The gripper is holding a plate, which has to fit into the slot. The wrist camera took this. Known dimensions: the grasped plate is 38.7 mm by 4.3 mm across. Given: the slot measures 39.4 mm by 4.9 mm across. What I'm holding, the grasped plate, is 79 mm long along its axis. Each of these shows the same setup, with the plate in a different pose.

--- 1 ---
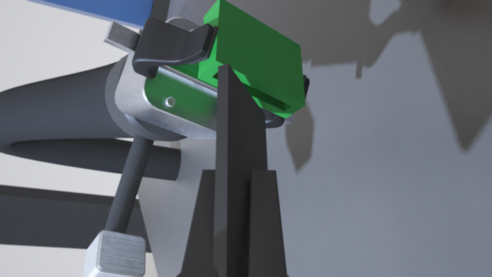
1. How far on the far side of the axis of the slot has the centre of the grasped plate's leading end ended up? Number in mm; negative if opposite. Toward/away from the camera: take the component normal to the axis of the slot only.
-5.1

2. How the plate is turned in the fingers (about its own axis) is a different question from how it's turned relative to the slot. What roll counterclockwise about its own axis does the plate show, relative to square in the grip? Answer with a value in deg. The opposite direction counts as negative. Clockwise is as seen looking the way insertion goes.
21
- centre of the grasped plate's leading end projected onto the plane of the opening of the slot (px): [243, 84]

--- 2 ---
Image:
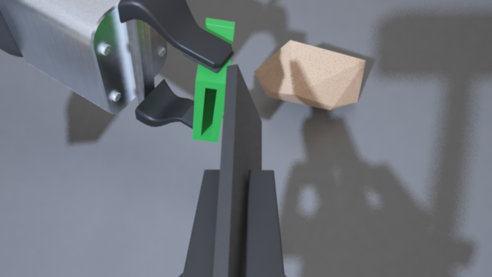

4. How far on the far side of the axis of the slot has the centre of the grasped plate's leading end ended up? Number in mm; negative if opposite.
-20.3

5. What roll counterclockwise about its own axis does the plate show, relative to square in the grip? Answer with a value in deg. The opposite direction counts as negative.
14
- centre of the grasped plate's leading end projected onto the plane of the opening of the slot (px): [246, 91]

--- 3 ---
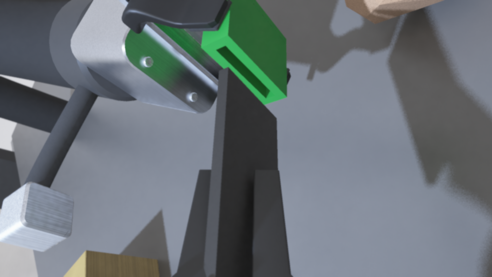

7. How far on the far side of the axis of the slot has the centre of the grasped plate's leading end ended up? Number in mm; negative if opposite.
-2.2

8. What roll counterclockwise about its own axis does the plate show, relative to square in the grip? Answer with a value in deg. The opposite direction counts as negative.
30
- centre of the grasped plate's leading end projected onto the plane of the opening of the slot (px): [251, 71]

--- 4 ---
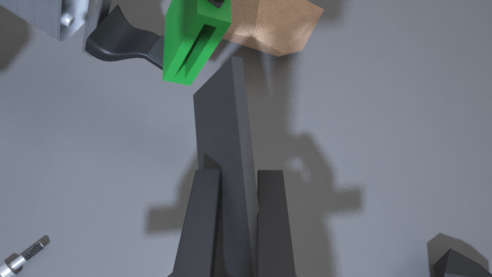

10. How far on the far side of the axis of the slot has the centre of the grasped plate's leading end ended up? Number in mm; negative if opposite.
-4.0

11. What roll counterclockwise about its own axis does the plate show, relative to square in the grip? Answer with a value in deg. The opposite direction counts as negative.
-29
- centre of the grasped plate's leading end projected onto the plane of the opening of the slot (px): [214, 49]

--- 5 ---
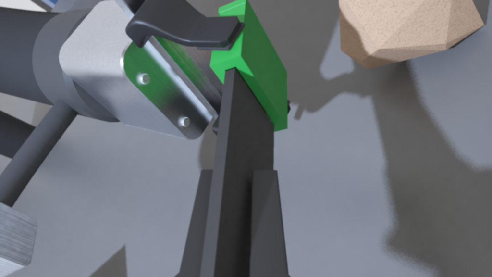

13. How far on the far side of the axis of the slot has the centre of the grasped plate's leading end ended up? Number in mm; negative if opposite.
0.1

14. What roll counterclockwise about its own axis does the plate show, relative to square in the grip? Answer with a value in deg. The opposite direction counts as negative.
25
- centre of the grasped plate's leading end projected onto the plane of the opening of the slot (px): [251, 100]

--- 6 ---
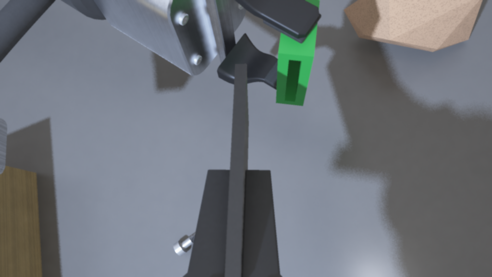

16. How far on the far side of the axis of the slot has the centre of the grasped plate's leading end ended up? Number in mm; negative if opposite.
-3.1

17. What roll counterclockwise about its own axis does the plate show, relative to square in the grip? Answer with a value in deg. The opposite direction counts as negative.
0
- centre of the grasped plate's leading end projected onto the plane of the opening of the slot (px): [246, 73]

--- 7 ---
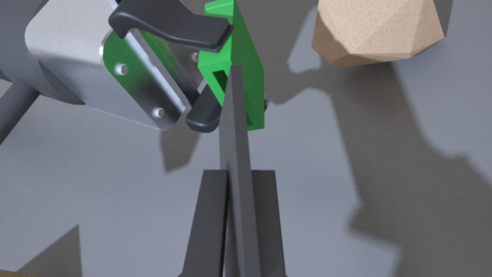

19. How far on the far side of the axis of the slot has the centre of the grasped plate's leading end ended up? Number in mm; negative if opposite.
-3.3

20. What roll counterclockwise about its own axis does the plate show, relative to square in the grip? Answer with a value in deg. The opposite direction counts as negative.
-12
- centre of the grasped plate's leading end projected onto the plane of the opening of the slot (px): [229, 95]

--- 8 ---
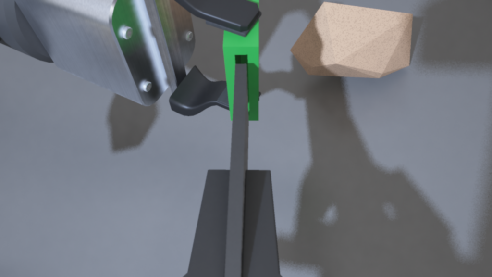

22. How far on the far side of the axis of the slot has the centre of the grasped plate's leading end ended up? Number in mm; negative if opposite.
0.0

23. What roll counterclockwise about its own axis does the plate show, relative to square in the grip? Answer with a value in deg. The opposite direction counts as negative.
0
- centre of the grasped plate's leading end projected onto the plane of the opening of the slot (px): [242, 88]
